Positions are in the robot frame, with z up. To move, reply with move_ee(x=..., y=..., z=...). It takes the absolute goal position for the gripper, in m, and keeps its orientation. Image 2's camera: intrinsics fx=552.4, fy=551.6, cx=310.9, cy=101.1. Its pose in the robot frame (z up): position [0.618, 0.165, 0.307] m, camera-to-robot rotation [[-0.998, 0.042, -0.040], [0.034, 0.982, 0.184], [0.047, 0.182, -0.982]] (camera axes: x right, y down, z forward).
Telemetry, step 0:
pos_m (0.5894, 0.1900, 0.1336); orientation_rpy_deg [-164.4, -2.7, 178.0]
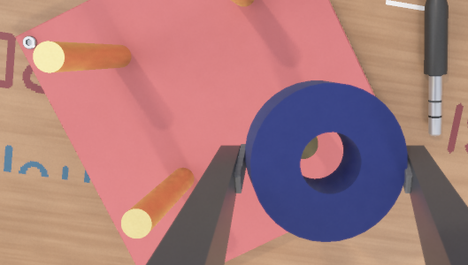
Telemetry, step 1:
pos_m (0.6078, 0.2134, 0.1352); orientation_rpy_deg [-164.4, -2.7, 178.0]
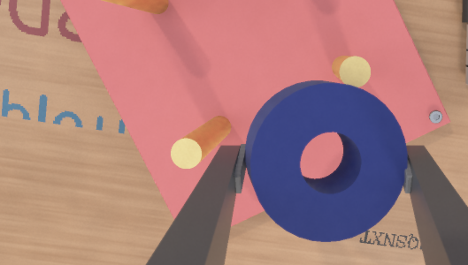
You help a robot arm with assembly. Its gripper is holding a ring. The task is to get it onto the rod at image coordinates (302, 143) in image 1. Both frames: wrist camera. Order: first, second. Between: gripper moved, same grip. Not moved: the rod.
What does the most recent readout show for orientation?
[-164.4, -2.7, 178.0]
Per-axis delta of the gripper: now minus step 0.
(0.0184, 0.0234, 0.0016)
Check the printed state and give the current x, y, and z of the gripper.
(0.6078, 0.2134, 0.1352)
